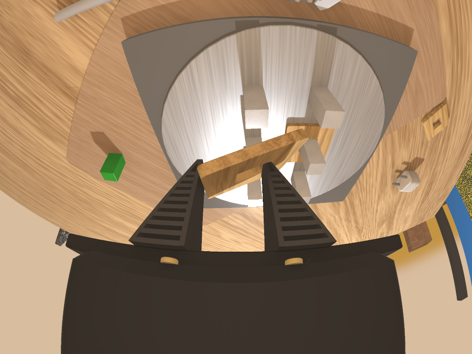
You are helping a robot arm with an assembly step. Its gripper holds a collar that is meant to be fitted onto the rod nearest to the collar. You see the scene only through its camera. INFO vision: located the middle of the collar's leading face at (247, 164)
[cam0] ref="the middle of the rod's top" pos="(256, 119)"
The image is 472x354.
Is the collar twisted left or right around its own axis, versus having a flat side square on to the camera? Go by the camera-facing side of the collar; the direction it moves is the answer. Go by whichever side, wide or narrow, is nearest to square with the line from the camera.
Right
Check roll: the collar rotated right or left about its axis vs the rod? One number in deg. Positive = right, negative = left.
4
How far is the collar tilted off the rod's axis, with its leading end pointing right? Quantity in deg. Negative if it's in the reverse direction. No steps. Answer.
-20
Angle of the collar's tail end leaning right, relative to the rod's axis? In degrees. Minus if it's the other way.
20
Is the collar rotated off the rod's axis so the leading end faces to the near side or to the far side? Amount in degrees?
Near side, 26°
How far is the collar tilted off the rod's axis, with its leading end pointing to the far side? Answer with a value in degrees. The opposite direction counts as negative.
-26
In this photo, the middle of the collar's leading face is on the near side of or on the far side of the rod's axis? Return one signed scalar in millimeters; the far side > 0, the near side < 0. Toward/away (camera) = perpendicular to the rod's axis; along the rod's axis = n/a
-1.7
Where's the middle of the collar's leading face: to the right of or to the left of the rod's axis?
Left
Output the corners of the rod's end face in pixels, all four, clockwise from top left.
(244, 110), (269, 109), (268, 128), (245, 128)
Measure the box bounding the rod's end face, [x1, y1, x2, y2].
[244, 109, 269, 128]
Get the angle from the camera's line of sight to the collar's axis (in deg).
75°
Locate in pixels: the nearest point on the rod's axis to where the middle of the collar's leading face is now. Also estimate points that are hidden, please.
(262, 165)
